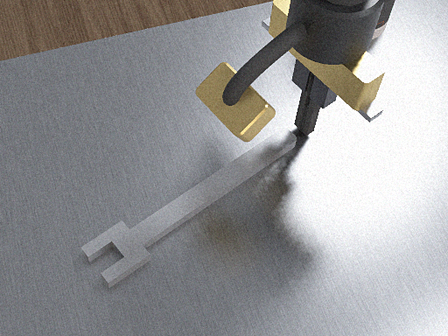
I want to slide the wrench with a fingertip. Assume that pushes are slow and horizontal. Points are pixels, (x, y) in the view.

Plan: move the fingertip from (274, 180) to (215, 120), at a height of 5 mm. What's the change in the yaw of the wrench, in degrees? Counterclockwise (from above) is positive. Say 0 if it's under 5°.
31
